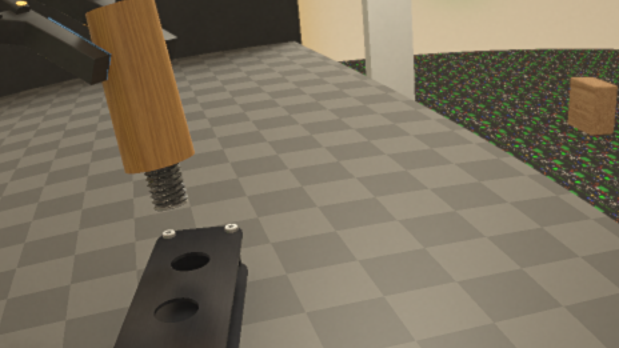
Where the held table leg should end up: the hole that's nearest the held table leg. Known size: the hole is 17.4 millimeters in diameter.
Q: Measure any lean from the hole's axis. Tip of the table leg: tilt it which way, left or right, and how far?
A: 5° to the left
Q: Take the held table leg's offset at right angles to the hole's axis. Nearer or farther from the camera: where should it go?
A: nearer
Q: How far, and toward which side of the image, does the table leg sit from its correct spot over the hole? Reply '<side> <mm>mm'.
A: left 3.4mm
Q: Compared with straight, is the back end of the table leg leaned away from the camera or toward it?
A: Away from the camera
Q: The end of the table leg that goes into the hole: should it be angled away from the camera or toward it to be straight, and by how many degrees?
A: Away from the camera, 7°
